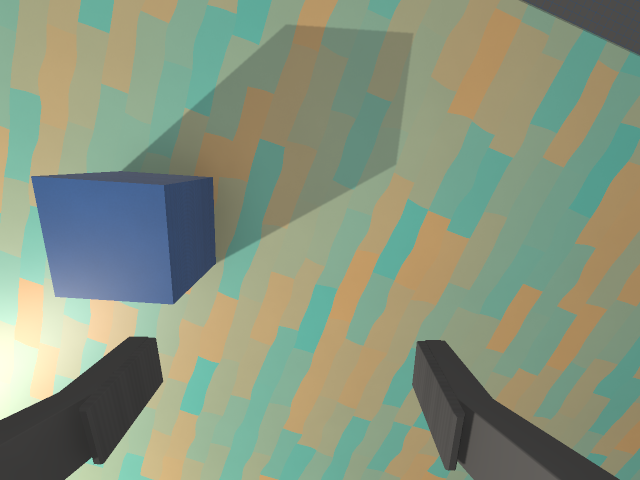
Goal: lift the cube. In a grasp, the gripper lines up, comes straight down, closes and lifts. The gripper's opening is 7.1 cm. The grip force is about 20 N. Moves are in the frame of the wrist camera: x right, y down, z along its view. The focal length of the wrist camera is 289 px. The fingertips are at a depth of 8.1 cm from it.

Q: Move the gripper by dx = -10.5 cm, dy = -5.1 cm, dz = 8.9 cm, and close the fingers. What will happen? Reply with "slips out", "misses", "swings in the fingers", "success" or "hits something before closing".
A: hits something before closing

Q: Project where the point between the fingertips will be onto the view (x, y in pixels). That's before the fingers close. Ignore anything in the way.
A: (125, 211)

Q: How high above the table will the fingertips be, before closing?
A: 3.5 cm

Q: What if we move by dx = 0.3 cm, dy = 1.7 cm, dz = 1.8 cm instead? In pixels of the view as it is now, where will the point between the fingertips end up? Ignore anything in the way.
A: (302, 388)

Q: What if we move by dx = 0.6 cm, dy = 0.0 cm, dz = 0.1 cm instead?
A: (306, 360)

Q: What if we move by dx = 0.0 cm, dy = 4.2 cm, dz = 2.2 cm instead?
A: (293, 452)

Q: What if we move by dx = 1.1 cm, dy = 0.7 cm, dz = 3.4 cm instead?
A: (324, 341)

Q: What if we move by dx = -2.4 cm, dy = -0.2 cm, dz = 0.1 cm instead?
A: (200, 354)

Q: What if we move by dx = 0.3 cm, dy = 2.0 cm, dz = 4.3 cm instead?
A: (305, 365)

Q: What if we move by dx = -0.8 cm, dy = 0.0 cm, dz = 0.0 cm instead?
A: (257, 361)
